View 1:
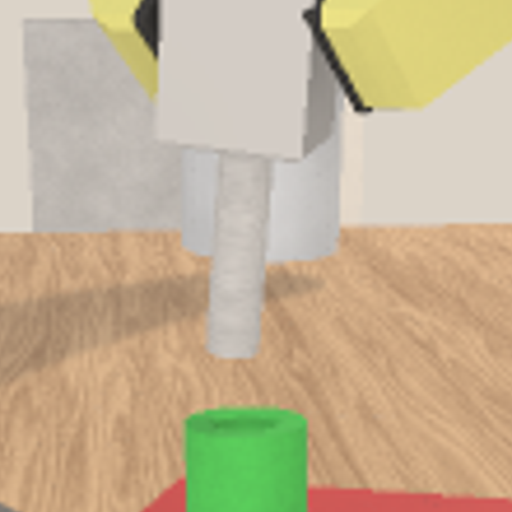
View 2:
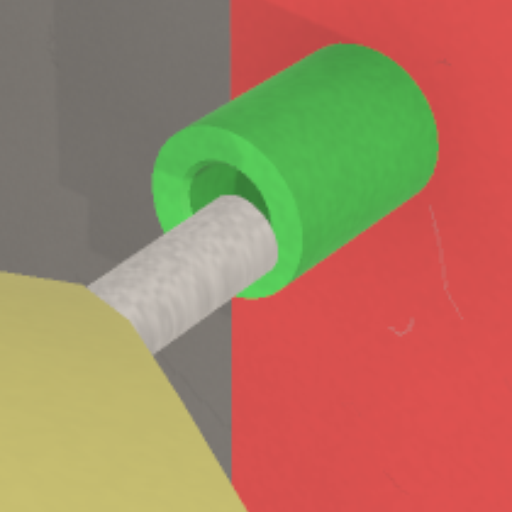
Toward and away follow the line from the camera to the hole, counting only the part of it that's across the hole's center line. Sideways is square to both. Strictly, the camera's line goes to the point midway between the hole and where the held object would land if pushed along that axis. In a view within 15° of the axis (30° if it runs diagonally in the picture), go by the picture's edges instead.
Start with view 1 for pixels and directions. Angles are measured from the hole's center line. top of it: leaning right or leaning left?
right
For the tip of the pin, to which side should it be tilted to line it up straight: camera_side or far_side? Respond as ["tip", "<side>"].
["tip", "camera_side"]
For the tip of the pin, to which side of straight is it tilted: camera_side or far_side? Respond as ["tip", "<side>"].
["tip", "far_side"]
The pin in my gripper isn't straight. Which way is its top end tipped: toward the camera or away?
Toward the camera.
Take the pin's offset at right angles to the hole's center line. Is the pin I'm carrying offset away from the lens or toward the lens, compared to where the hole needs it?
It's offset away from the lens.
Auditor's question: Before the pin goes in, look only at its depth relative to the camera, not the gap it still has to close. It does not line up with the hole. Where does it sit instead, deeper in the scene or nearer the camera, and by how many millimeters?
Deeper in the scene, 6 mm
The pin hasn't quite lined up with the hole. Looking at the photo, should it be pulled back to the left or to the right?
It should be pulled back to the right.
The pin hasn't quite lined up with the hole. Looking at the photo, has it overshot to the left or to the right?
It has overshot to the left.
